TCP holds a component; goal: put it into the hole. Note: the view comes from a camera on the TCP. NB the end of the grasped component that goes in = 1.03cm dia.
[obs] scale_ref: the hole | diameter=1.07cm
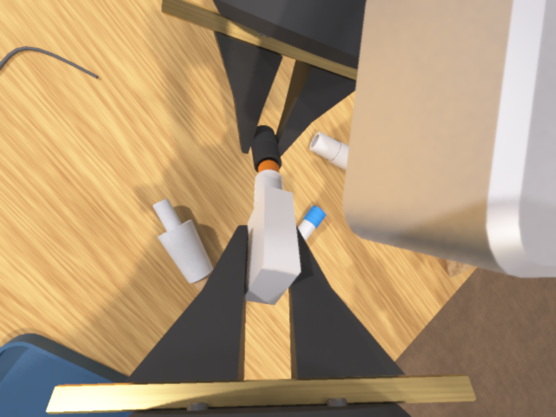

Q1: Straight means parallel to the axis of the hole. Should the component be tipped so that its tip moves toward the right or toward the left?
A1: Its tip should move toward the left.
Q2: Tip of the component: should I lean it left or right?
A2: Left.
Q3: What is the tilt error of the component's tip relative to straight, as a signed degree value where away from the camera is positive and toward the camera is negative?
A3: +11.3°
